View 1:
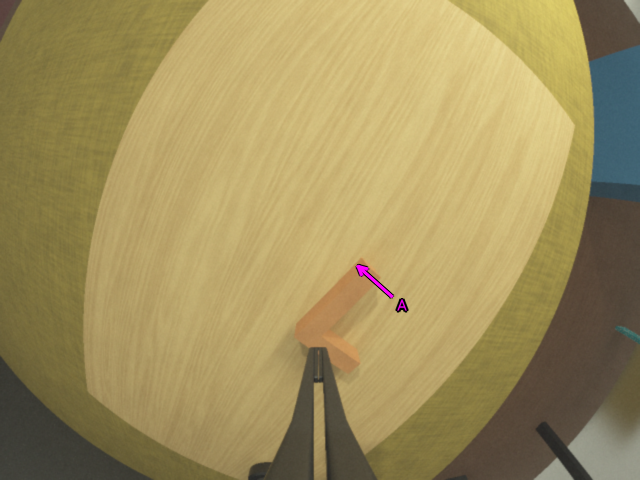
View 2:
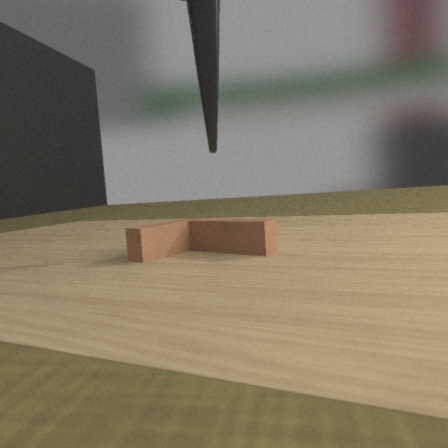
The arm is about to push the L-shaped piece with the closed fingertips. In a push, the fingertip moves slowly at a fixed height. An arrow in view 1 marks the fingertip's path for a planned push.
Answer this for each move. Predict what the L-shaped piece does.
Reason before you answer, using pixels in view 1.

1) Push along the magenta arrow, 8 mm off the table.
Center of mass: [334, 320]
Path: [391, 296] to [358, 266]
Looking along the push, its line passes 42 mm right of the center of mass.
Pushing on the right turns it counterclockwise.
Answer: It slides, and turns counterclockwise by about 20° (seen from above).
